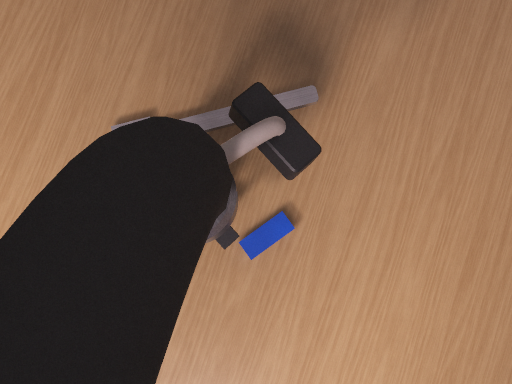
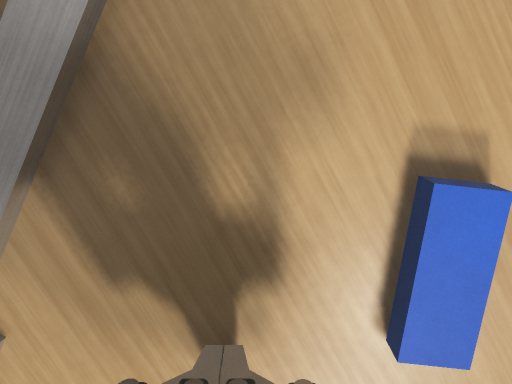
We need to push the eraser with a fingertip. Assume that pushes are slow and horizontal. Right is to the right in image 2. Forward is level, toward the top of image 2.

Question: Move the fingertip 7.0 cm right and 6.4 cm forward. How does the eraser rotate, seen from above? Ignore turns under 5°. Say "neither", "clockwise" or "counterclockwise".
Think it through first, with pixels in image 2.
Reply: The push goes from (224, 365) to (500, 140).
In image 2, it goes mostly right.
The center of mass is at (444, 273).
The push's line passes above the center of mass.
Pushing right, above the center of mass, turns it clockwise.
Answer: clockwise

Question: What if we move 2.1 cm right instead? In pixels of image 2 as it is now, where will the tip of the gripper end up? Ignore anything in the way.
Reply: (297, 366)
